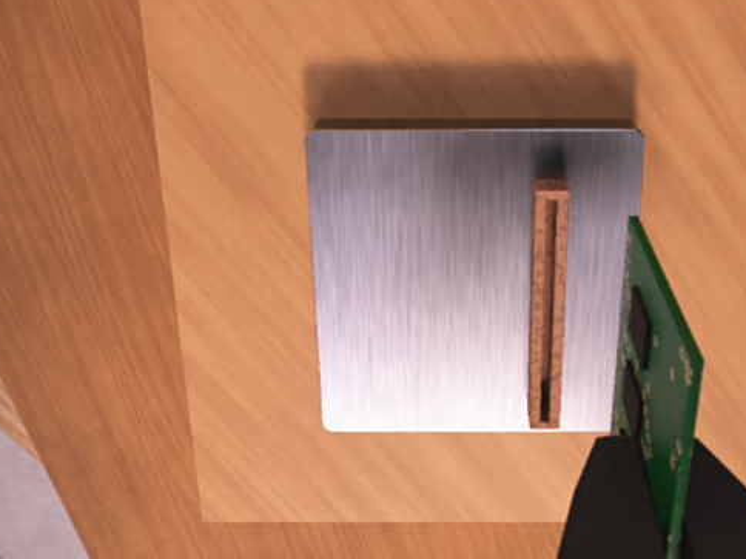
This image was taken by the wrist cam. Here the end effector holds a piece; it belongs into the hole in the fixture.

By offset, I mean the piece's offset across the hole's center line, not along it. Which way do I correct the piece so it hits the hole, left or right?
left
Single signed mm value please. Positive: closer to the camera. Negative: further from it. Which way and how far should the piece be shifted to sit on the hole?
-16
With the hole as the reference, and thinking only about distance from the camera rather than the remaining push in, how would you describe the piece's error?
Closer to the camera than the target
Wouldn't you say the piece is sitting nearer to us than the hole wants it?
Yes
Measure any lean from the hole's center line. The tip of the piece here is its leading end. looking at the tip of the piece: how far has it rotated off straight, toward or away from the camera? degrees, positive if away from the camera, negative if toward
-4°
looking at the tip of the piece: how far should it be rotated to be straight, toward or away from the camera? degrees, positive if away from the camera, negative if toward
+4°
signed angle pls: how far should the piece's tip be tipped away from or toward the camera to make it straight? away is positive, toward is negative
+4°
